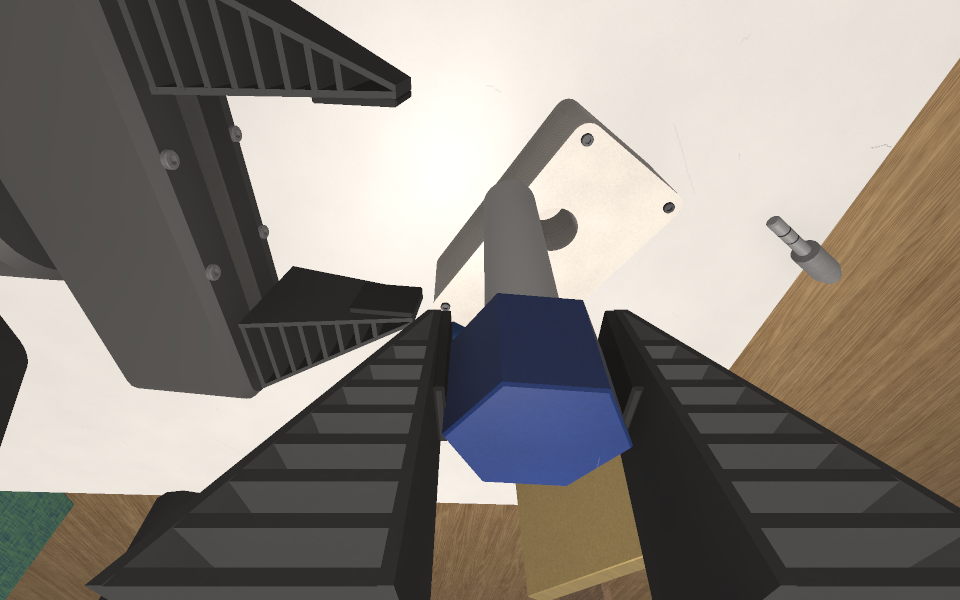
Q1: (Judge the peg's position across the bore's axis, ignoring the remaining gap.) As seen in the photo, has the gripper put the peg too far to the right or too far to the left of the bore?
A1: It has put it too far to the left.
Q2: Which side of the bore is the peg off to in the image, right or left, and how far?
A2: Left, 13 mm
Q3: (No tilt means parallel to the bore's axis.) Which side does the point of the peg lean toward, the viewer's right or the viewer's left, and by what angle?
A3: The viewer's right, 2°
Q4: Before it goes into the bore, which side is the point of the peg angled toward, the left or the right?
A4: It's angled toward the right.
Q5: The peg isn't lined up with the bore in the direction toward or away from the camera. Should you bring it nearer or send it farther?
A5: Farther
